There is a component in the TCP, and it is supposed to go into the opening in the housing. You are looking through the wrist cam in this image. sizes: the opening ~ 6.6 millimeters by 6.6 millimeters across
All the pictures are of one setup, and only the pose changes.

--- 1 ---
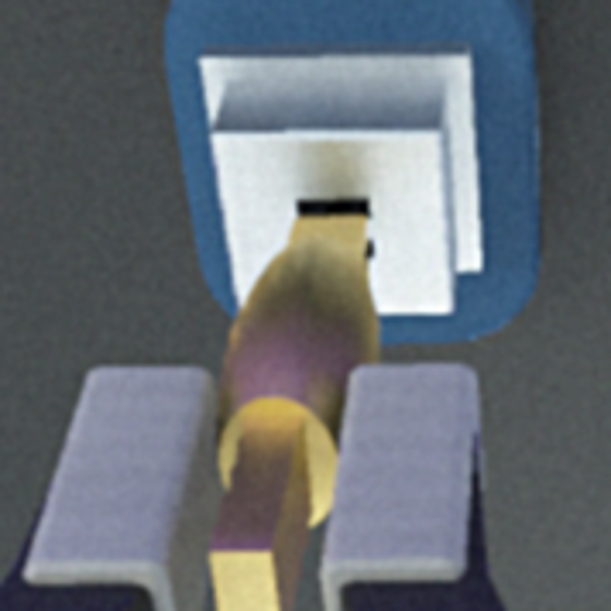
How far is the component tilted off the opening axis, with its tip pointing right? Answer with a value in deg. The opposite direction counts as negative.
2

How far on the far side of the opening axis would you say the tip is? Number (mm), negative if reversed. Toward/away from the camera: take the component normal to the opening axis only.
-0.1

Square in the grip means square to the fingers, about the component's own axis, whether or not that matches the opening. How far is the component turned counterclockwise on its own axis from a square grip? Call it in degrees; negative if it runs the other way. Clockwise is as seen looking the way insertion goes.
0

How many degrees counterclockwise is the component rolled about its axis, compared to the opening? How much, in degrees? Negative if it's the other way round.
0

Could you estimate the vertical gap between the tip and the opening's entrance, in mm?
2.7 mm

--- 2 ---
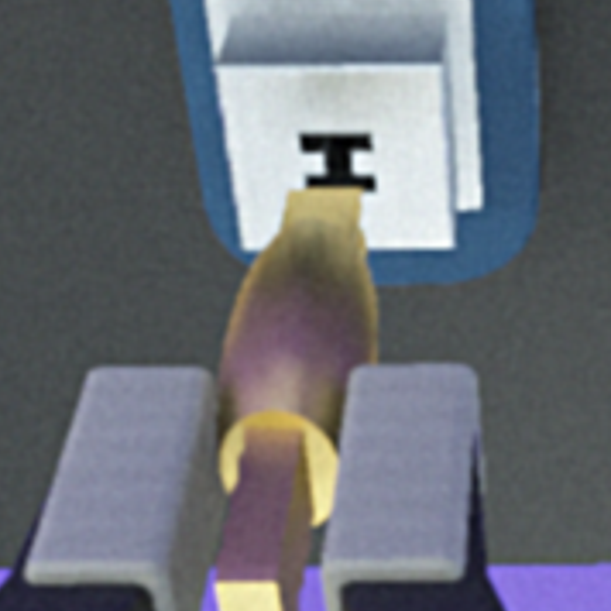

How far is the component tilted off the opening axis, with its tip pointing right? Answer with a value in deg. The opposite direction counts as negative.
0

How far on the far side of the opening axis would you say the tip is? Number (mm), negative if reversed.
0.0

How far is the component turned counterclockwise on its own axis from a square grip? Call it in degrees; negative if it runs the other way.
0

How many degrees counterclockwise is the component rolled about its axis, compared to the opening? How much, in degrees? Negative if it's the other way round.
0

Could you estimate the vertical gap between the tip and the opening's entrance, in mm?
8.2 mm

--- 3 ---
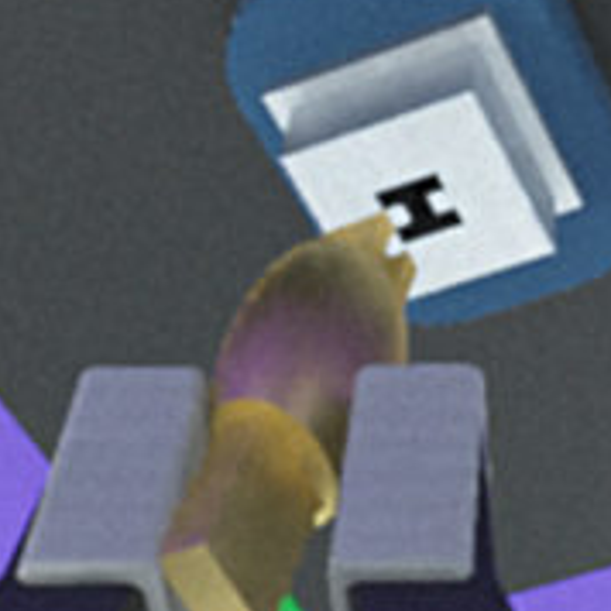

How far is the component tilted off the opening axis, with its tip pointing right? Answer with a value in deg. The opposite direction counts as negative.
9

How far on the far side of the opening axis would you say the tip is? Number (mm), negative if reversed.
-5.5

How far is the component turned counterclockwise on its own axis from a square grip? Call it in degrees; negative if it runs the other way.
24

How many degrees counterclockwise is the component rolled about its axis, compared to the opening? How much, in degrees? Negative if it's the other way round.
3

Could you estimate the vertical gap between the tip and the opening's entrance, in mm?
14.3 mm

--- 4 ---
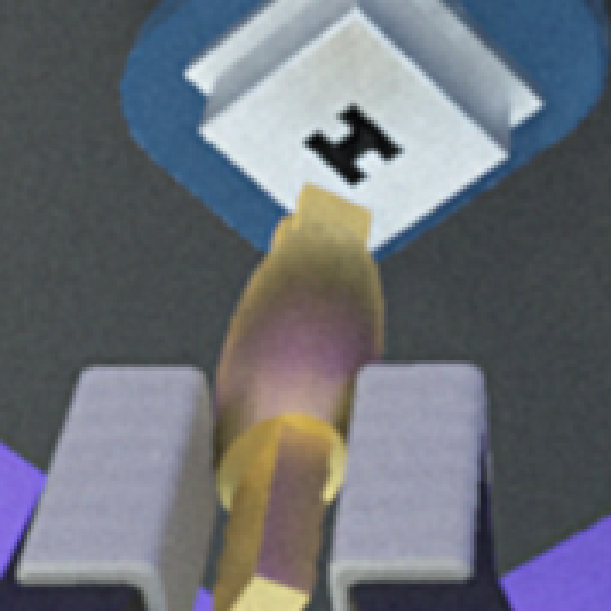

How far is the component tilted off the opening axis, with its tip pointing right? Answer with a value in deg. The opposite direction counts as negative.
-1

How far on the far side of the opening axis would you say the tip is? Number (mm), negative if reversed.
1.7

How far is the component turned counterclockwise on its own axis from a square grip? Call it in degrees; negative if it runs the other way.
-31

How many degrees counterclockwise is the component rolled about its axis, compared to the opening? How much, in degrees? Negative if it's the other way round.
20

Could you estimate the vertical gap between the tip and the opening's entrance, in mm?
9.1 mm

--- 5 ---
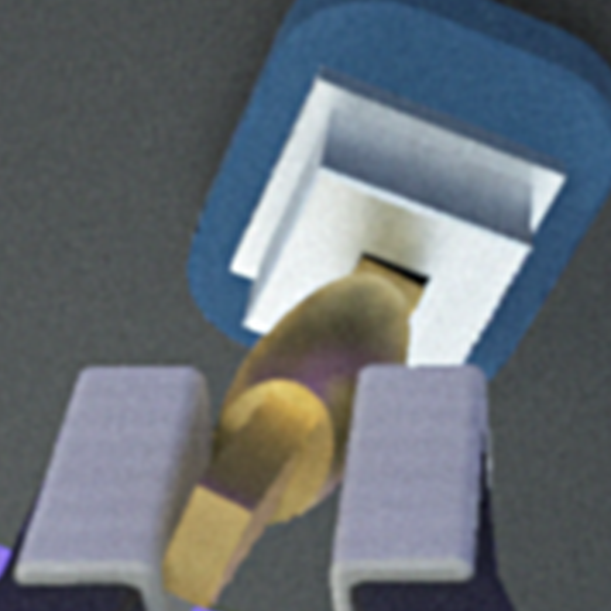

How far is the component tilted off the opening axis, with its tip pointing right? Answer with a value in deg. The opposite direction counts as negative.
11

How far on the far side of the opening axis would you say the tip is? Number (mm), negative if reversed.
0.0

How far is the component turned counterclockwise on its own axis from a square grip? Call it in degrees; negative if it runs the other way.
-27

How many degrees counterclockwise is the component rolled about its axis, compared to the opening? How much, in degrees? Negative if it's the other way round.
1

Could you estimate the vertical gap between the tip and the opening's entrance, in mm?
1.7 mm

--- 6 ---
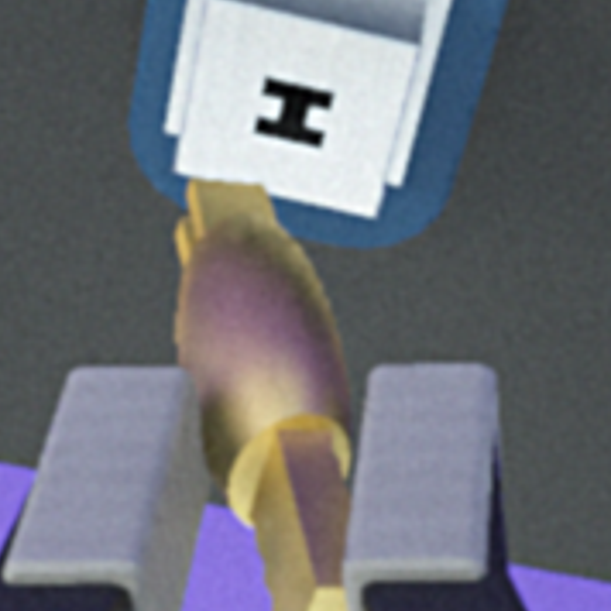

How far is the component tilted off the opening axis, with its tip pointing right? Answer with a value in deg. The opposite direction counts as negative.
-18

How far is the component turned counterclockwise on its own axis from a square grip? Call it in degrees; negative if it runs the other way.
-21

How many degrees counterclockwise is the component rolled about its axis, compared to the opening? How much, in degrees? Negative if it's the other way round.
-3

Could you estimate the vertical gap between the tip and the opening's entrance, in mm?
16.5 mm

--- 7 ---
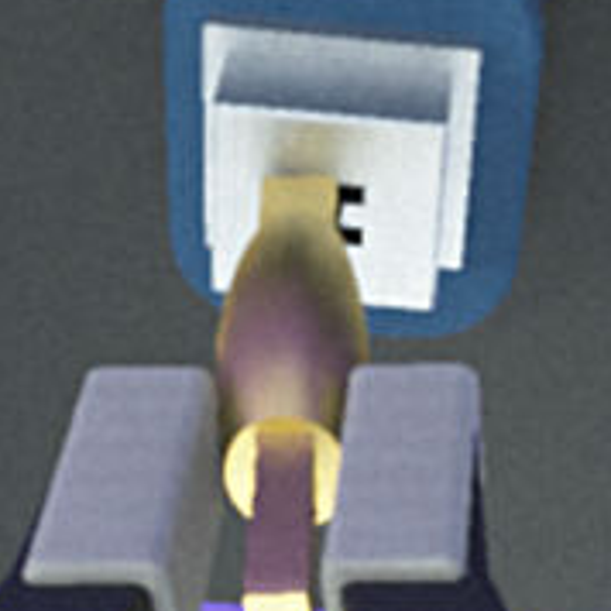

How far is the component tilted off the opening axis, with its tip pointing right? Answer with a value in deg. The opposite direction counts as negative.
-5

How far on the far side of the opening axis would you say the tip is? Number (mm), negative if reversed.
-0.9

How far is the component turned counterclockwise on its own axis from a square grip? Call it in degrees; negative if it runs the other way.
-4

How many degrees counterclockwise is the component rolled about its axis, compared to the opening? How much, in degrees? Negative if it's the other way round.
4

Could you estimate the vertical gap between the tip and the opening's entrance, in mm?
0.6 mm
